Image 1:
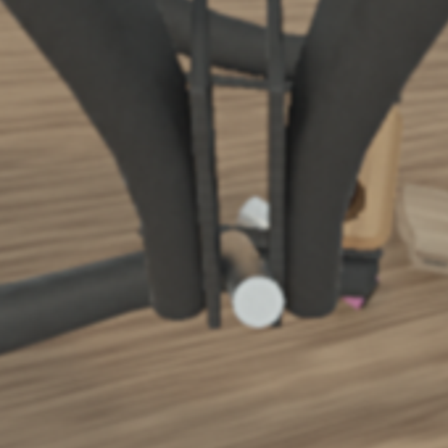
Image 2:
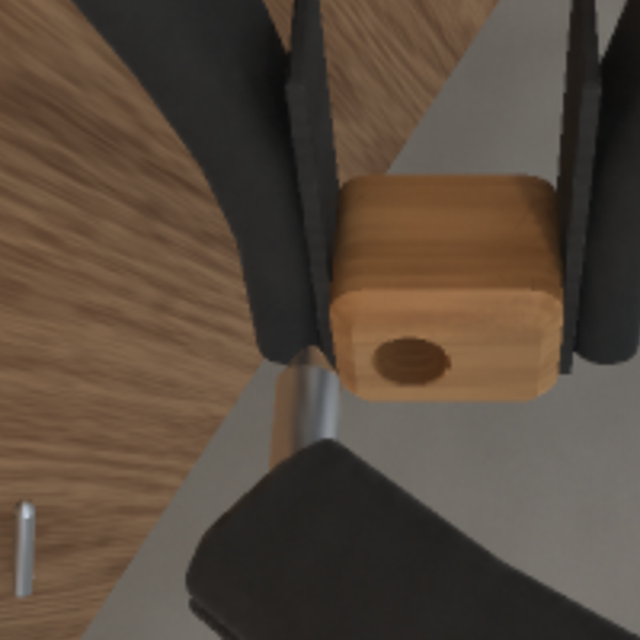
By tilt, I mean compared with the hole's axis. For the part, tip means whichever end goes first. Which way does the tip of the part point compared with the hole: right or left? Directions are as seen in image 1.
Left
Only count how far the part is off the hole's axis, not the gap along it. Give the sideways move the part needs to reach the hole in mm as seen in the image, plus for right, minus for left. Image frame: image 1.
+16.5 mm
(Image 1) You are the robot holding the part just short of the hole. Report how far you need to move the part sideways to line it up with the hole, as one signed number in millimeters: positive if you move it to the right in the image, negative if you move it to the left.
+16.5 mm
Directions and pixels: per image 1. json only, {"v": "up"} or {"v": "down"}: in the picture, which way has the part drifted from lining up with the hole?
{"v": "down"}
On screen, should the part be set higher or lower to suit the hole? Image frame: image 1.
higher
